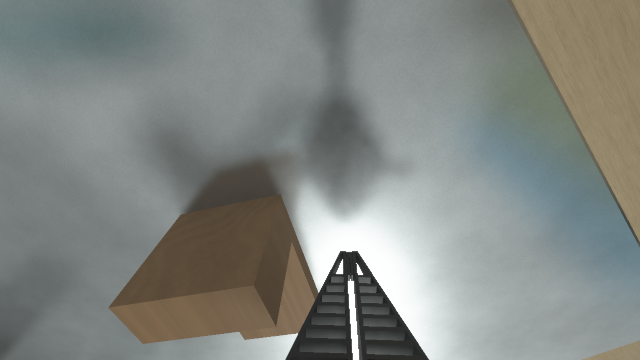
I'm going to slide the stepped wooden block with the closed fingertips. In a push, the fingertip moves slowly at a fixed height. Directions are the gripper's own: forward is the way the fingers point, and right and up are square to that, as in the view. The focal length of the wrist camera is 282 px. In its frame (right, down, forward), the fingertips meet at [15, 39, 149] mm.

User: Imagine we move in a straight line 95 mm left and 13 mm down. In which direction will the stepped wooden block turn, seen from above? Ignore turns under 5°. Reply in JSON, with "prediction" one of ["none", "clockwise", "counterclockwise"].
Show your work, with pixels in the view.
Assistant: The push goes from [348, 254] to [178, 268].
In the view, it goes mostly left.
The center of mass is at [240, 273]. Projected to the push's height, it's at [244, 263].
The push's line passes through the center of mass.
Pushing left, through the center of mass, slides it with almost no turn.
Answer: {"prediction": "none"}

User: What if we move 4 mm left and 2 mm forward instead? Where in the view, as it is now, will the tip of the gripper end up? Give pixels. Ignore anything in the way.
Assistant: [341, 251]

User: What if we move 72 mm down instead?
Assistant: [344, 335]

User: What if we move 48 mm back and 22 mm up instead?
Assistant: [358, 309]

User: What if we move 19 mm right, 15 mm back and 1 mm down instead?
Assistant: [389, 278]

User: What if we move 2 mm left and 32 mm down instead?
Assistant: [343, 294]
